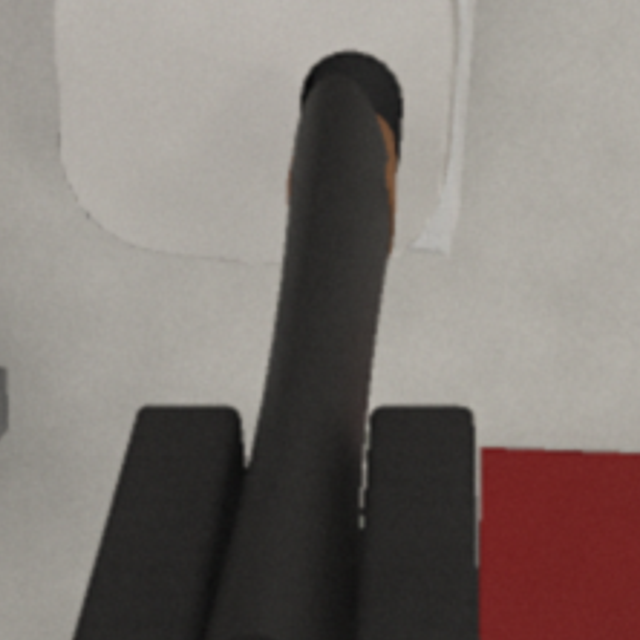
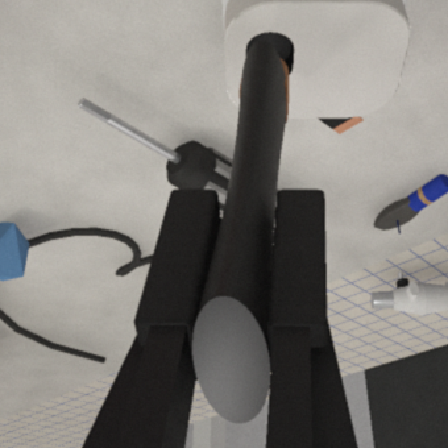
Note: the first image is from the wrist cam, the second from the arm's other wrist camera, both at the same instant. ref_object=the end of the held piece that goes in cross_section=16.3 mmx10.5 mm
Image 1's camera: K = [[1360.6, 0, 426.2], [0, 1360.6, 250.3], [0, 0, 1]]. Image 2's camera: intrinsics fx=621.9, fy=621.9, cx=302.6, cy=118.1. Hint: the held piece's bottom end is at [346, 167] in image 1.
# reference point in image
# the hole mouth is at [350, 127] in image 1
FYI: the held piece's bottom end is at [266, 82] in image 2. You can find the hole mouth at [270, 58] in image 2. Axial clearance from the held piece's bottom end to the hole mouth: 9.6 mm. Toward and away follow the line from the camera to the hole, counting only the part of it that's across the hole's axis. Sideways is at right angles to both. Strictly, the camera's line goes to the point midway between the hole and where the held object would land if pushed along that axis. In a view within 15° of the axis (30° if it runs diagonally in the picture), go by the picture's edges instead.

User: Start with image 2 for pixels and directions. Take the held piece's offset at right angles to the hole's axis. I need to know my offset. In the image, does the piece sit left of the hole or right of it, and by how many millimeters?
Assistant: Left of it, 1 mm
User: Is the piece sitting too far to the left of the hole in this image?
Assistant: Yes
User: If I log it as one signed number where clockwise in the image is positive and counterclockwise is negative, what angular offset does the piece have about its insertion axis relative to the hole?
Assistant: -3°
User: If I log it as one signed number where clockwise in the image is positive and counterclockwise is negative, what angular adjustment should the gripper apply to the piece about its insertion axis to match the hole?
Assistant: 3°
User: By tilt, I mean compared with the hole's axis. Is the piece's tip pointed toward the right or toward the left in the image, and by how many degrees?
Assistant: Toward the right, 5°
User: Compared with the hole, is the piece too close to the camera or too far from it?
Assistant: Too close
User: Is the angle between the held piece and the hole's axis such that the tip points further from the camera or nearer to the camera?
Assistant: further
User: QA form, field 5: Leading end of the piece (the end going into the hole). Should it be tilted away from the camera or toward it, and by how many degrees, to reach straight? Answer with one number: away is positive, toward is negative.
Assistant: -15°
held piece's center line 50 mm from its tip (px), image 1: [304, 511]
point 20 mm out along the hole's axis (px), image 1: [319, 178]
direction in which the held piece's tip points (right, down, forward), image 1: [0.02, -0.57, 0.82]
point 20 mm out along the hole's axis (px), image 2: [273, 121]
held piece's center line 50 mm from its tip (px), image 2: [247, 239]
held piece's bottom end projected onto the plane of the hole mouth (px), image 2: [265, 53]
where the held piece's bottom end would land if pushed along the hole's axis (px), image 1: [359, 143]
